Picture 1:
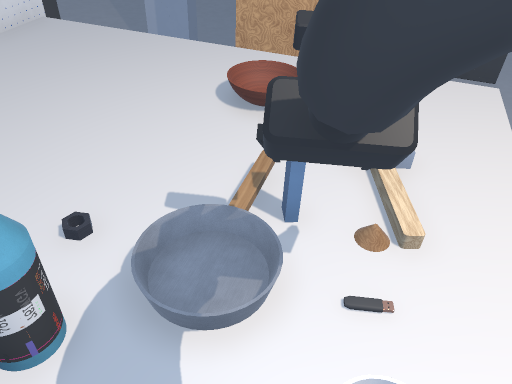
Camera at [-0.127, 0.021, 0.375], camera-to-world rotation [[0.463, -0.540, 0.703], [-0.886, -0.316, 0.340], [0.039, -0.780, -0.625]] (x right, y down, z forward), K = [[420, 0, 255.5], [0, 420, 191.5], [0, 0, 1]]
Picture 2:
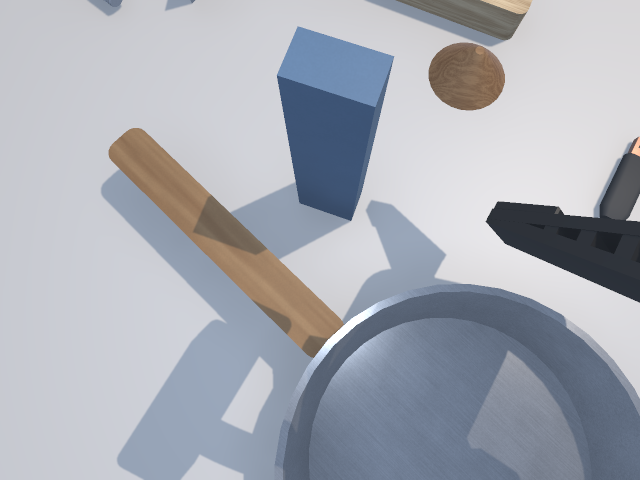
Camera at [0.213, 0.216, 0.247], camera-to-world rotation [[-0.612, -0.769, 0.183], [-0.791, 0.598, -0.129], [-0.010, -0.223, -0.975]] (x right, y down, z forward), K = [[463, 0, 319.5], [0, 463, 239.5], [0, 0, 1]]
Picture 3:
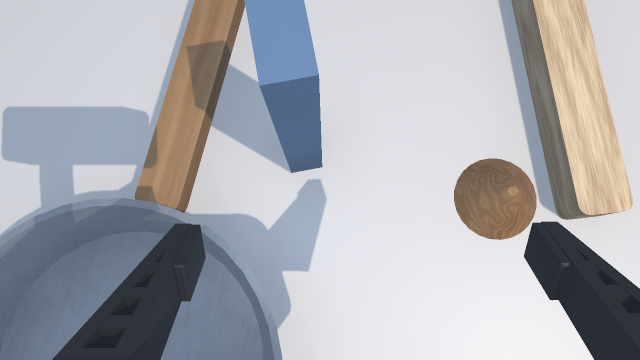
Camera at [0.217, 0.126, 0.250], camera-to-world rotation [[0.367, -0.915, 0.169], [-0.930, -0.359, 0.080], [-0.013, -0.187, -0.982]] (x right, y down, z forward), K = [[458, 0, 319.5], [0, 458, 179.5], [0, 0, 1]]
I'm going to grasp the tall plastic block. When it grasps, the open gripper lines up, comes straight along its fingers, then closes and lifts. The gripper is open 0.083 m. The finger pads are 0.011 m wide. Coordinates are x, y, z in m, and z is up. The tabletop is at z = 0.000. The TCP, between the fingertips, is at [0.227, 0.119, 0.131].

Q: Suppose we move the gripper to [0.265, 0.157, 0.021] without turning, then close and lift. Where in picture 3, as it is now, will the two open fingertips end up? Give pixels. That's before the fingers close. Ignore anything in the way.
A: [223, 155] and [385, 154]

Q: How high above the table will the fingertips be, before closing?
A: 0.021 m

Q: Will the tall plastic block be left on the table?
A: No.
